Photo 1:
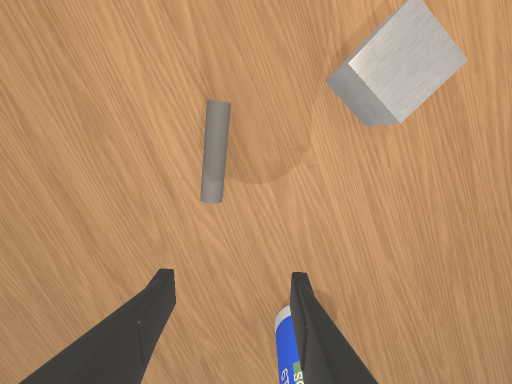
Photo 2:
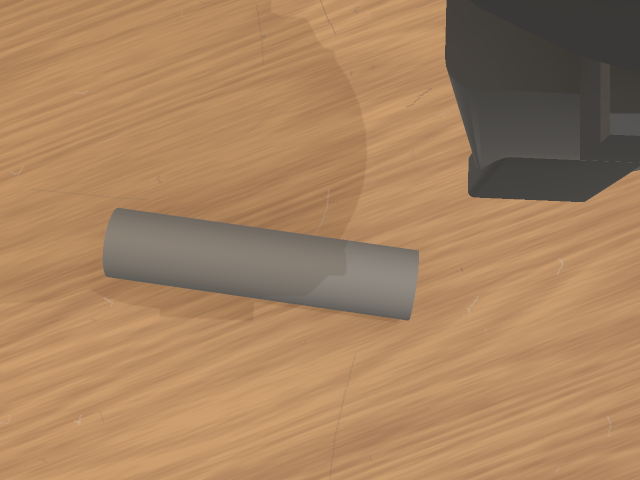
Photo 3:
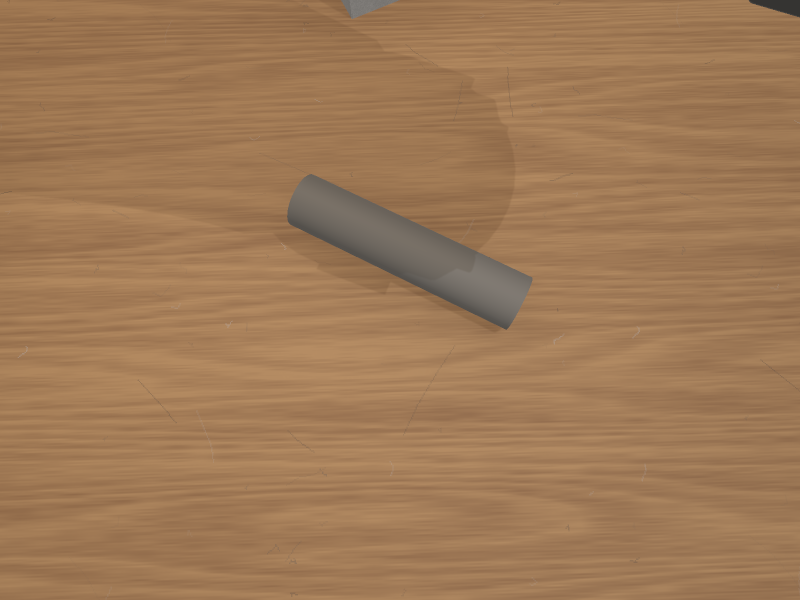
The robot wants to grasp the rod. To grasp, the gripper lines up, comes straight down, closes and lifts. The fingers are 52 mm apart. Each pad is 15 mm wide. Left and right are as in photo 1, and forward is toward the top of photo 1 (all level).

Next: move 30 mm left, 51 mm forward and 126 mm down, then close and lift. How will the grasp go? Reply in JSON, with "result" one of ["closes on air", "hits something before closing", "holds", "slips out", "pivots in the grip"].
{"result": "holds"}

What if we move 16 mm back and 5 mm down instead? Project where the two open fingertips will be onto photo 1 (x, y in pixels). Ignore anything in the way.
(181, 309) and (288, 312)
